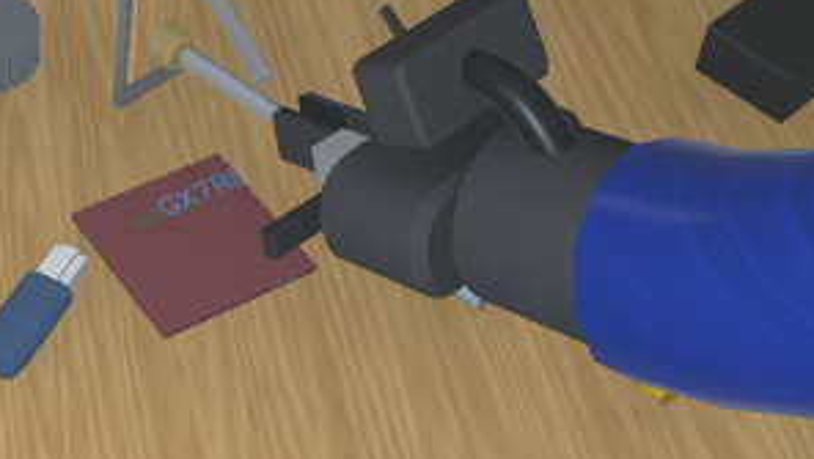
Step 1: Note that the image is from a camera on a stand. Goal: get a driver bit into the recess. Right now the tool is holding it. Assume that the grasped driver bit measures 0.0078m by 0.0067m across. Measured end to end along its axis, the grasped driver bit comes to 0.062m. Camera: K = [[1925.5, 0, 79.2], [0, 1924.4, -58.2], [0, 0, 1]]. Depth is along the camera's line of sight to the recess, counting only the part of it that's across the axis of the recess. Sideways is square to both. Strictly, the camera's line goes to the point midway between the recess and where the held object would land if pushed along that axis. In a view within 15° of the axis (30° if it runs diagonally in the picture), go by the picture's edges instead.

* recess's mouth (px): (181, 54)
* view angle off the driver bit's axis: 62.5°
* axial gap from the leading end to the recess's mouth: 1.7 mm
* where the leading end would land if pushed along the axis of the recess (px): (181, 52)
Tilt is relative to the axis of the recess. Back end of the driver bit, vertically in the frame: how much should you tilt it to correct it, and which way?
3.0°, down
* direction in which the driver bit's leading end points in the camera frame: [-0.71, -0.46, 0.53]
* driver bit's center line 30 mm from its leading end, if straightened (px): (244, 100)
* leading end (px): (184, 55)
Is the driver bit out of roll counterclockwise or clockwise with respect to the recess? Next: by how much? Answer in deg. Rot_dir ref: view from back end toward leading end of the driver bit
Can't tell exactly from this view: probably between 19.0° clockwise and 40.0° counterclockwise. A closer look or another angle would help.
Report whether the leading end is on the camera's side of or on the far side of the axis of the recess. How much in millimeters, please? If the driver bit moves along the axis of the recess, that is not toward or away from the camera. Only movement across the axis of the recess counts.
camera's side, 0.6 mm
